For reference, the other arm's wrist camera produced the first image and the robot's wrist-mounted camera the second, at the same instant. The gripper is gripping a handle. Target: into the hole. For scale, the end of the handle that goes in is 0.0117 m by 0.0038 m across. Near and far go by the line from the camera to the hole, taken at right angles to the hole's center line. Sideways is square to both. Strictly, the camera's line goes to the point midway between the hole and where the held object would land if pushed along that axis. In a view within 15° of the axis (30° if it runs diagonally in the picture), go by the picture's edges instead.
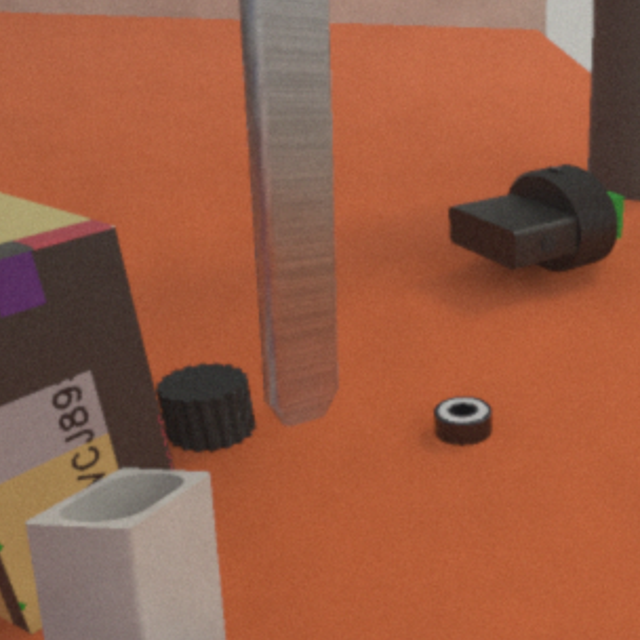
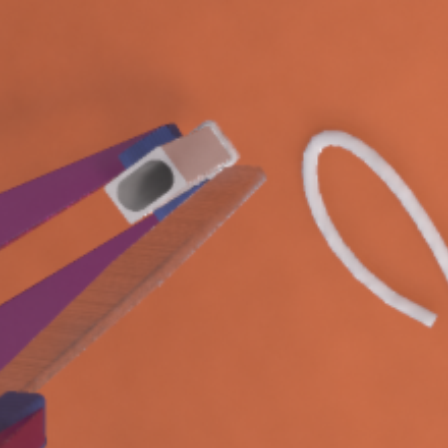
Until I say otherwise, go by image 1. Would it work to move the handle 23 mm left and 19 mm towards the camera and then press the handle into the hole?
Not yet. Swing the handle's rear end 10 deg away from the camera, pivoting on its leading end. Turn it 37 deg counterclockwise, as seen from its rear end. Then make that move, and guide it straight in.
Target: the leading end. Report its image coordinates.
[303, 419]
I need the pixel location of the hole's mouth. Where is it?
[125, 495]
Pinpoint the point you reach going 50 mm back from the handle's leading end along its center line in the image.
[287, 54]
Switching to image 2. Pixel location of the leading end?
[249, 169]
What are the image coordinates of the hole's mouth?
[145, 185]
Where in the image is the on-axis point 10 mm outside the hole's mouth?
[128, 194]
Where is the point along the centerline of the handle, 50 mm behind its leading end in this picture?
[156, 254]
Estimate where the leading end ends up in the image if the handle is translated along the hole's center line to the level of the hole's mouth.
[253, 167]
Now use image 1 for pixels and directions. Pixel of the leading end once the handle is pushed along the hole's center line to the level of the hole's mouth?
[305, 438]
